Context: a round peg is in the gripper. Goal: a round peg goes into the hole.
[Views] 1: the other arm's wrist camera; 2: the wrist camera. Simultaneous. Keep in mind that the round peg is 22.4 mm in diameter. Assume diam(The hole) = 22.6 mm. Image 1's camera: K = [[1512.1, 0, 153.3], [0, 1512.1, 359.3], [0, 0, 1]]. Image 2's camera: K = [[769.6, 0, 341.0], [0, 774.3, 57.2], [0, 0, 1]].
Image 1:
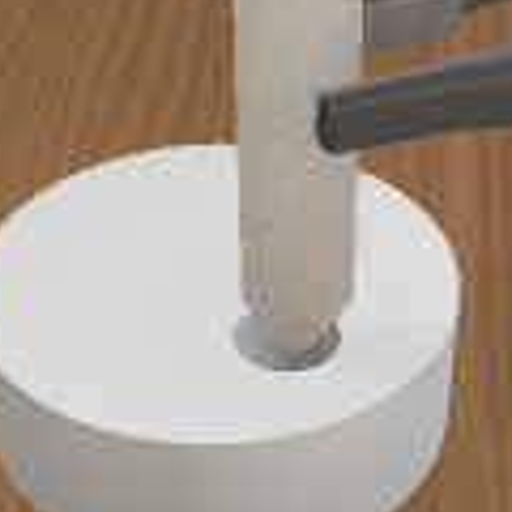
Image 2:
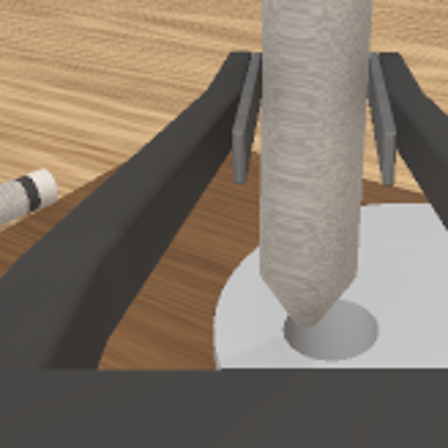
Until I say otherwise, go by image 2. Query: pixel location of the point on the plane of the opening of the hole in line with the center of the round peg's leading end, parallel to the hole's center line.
(306, 327)
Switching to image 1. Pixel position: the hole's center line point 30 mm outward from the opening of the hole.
(287, 218)
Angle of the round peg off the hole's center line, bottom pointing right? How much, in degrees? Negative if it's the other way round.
0.6
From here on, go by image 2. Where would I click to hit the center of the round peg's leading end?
(306, 317)
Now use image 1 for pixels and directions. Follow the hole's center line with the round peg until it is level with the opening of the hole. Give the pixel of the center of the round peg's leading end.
(297, 352)
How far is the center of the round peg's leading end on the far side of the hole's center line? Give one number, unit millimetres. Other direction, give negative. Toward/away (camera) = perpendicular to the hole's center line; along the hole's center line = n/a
-5
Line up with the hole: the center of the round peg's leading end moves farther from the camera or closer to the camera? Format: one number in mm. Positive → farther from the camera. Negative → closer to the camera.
5
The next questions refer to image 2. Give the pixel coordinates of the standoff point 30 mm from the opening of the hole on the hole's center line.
(333, 214)
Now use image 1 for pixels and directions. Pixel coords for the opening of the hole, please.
(286, 336)
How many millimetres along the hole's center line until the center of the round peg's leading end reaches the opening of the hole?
3 mm
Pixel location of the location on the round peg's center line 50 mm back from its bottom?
(297, 130)
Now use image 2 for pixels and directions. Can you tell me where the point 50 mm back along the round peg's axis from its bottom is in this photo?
(313, 120)
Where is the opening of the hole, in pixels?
(331, 328)
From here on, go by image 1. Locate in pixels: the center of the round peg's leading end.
(297, 342)
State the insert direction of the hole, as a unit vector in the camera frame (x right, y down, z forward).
[0.05, 0.76, 0.65]
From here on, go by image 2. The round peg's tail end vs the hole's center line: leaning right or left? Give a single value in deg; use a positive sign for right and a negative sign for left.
1.5
